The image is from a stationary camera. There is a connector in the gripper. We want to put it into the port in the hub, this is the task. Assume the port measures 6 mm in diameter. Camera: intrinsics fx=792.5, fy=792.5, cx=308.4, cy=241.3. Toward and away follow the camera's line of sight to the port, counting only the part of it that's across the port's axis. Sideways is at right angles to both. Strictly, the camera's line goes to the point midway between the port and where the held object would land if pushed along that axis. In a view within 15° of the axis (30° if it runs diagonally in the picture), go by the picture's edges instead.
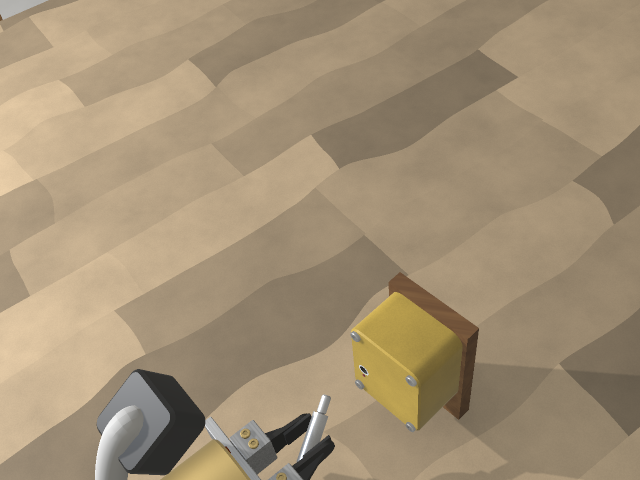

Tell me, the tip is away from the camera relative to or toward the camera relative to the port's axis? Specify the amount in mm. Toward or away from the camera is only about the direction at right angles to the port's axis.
away, 1.4 mm
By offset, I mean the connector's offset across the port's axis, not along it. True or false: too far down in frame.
False
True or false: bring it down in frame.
True
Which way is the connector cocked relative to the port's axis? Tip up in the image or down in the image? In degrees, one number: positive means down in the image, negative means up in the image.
-29
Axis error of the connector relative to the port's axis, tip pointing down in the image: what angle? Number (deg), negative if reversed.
-29
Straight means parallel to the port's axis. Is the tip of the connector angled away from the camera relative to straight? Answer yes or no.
no
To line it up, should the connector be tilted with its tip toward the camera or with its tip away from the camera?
Tilt it 17° with its tip away from the camera.
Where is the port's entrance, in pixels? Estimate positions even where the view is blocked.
(363, 370)
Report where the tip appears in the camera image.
(327, 395)
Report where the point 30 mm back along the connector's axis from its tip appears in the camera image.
(310, 445)
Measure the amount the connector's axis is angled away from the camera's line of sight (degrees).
90 deg
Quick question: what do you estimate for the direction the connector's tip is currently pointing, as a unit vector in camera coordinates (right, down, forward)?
[0.33, -0.93, 0.18]
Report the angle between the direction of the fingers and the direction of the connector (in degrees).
35 deg
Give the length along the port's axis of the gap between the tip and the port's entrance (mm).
26.6 mm
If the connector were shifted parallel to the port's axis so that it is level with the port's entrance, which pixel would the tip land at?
(359, 366)
